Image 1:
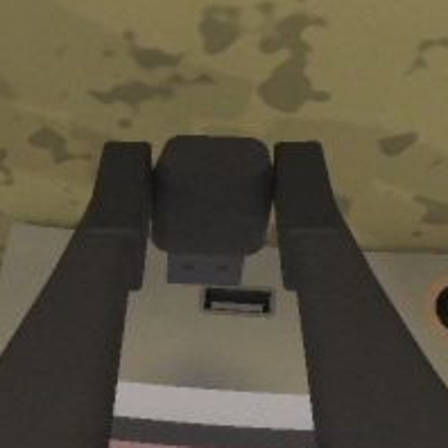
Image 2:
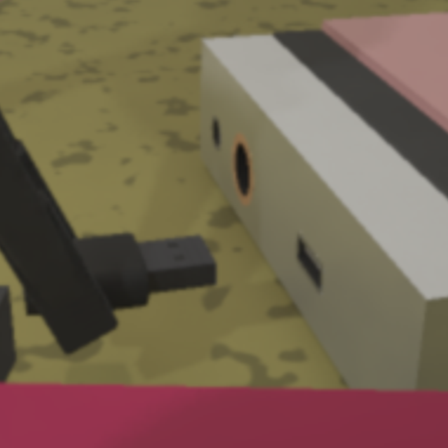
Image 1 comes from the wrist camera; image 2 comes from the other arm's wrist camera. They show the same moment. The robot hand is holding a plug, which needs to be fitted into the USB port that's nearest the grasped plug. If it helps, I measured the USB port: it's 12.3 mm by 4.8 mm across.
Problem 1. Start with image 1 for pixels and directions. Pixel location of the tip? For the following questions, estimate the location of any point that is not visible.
(203, 274)
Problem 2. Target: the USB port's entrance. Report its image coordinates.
(237, 300)
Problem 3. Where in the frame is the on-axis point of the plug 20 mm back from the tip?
(211, 204)
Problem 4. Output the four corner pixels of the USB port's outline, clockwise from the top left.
(205, 287), (271, 291), (270, 313), (203, 309)
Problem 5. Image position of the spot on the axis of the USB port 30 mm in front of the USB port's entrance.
(247, 213)
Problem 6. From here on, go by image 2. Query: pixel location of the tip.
(208, 259)
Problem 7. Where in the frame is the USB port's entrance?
(309, 262)
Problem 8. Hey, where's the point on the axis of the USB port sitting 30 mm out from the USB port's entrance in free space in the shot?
(151, 282)
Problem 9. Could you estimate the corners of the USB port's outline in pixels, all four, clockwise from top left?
(298, 236), (321, 267), (320, 290), (297, 258)
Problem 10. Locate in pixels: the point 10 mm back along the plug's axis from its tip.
(151, 266)
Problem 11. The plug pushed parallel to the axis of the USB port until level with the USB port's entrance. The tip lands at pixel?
(323, 245)
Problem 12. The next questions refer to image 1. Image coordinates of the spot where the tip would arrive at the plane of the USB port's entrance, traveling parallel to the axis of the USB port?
(200, 330)
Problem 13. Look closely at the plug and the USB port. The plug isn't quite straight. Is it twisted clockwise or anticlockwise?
anticlockwise
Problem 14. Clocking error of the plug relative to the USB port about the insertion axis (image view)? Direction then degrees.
CCW 4 deg
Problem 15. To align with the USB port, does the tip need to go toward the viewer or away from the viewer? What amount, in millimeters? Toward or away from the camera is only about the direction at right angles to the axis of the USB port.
away, 7.1 mm
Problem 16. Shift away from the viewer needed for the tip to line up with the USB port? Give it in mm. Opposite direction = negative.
+7.1
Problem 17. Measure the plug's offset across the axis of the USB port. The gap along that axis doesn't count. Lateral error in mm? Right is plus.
-6.3 mm
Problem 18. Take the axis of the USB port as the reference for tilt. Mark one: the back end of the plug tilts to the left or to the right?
right
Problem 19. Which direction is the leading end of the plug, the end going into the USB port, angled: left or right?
left
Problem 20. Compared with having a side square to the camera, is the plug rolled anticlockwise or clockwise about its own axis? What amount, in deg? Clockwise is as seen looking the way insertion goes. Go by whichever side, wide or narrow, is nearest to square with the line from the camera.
anticlockwise, 5 degrees
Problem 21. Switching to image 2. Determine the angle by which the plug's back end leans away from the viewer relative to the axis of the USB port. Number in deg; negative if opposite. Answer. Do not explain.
+2
